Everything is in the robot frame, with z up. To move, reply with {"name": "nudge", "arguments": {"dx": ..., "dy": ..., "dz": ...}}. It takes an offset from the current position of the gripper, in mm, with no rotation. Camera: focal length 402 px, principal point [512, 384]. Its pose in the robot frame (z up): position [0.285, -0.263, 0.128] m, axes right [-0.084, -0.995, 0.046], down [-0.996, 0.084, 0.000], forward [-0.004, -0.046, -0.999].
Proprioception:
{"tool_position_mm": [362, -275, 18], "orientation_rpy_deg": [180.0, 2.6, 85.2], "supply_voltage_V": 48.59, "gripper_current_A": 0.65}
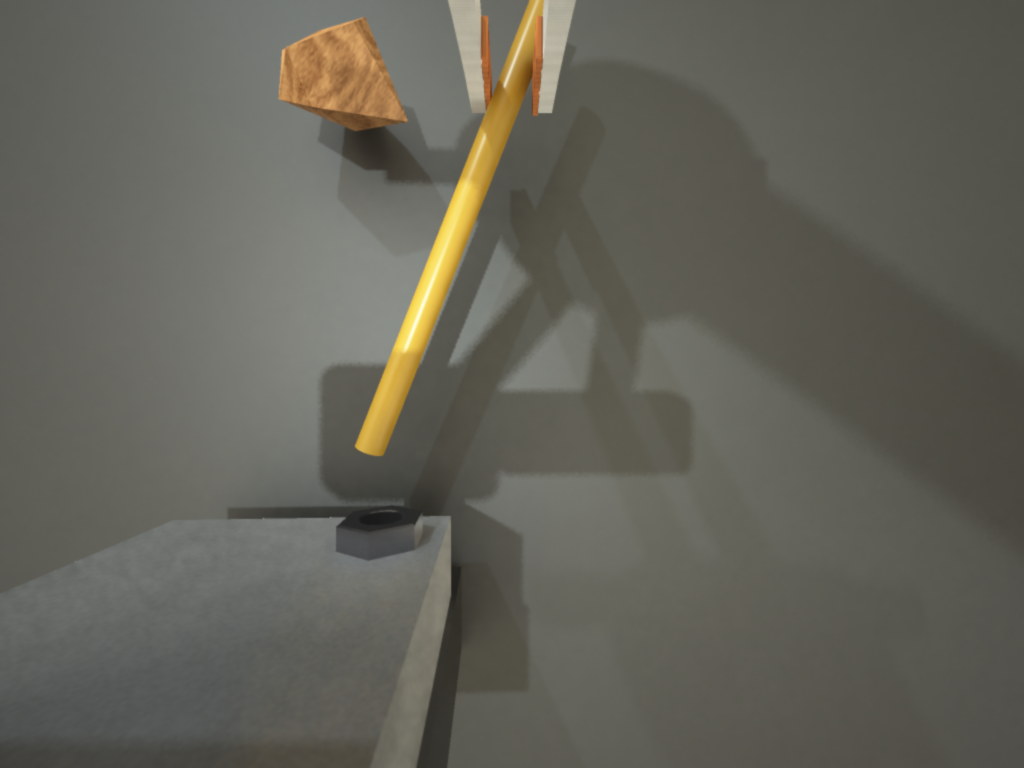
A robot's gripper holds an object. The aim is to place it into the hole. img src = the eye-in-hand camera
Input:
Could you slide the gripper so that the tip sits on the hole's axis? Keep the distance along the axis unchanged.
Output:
{"name": "nudge", "arguments": {"dx": -1, "dy": -7, "dz": 15}}

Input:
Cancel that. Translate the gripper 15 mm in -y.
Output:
{"name": "nudge", "arguments": {"dx": 0, "dy": -15, "dz": 0}}
